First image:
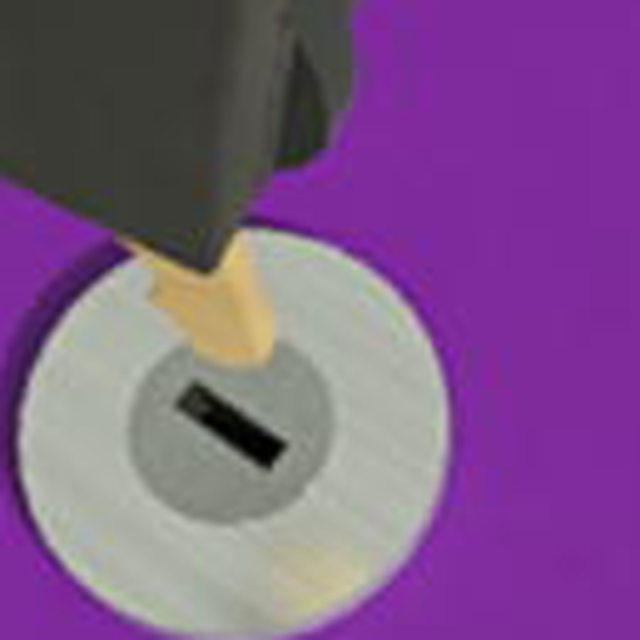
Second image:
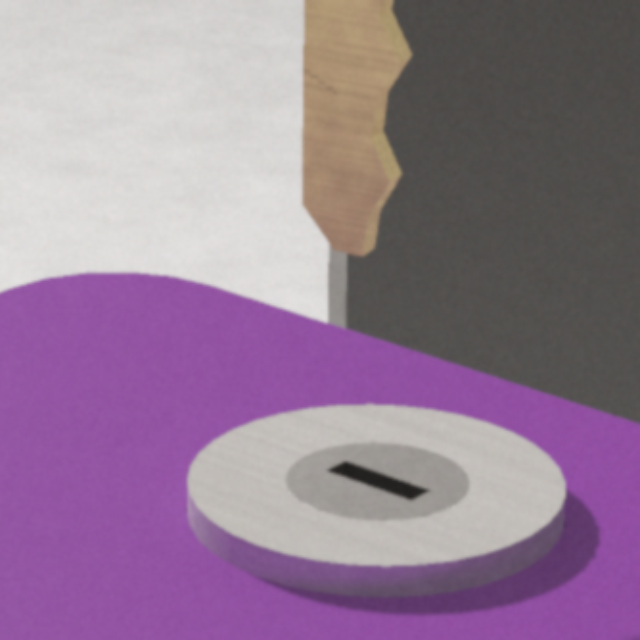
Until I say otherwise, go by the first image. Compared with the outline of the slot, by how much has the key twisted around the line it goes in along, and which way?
Anticlockwise, 12°.
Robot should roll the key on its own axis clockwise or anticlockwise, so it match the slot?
clockwise
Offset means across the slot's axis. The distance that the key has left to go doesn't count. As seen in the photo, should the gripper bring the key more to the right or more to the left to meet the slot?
It should bring it more to the left.
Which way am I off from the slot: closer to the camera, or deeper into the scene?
Closer to the camera.
